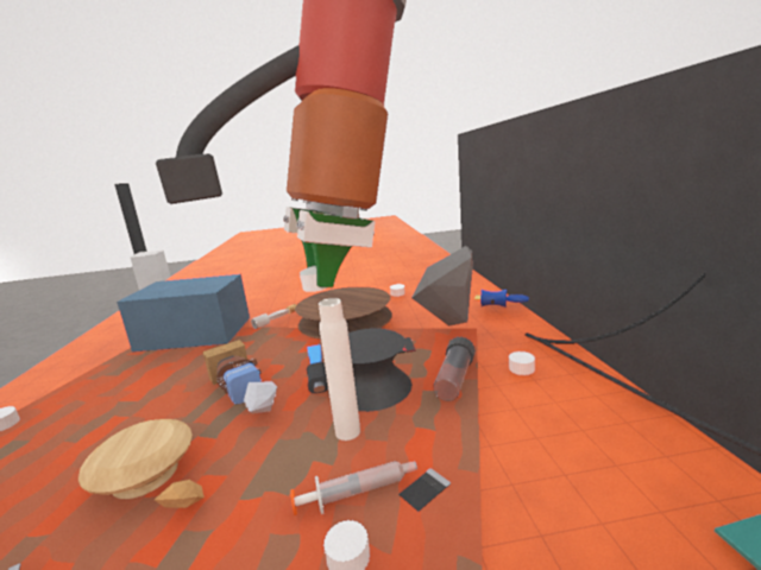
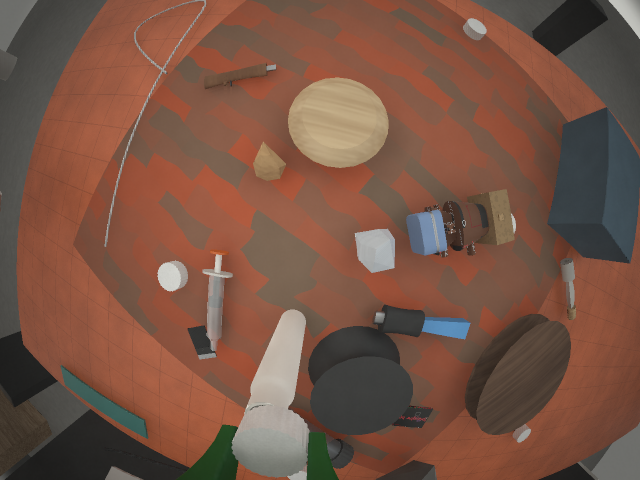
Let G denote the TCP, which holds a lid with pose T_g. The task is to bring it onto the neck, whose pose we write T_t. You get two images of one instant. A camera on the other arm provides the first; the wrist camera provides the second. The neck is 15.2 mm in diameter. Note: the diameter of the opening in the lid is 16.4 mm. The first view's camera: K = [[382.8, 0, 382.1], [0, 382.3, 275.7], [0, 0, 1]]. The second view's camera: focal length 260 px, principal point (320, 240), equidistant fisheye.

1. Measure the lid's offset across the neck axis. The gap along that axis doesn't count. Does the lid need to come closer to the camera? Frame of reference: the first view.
Yes.
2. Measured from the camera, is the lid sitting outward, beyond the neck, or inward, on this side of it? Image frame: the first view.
Outward
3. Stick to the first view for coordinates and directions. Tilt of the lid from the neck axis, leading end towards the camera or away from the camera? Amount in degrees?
1° away
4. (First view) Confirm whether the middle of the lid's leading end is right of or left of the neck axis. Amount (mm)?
5.5 mm left
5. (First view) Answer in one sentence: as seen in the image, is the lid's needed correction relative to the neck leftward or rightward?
Its needed correction is rightward.
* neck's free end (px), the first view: (329, 302)
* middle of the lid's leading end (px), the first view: (319, 285)
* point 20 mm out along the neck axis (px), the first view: (325, 274)
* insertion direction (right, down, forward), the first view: [0.09, 0.96, 0.28]
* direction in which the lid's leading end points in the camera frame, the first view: [0.16, 0.94, 0.30]
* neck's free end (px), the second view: (264, 417)
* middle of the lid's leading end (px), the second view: (274, 431)
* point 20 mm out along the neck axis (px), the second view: (253, 456)
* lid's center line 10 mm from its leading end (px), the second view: (269, 451)
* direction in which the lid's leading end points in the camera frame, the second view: [0.00, 0.03, 1.00]
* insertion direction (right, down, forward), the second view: [0.00, -0.04, 1.00]
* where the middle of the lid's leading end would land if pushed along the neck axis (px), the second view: (279, 410)
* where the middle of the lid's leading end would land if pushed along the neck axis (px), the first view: (321, 301)
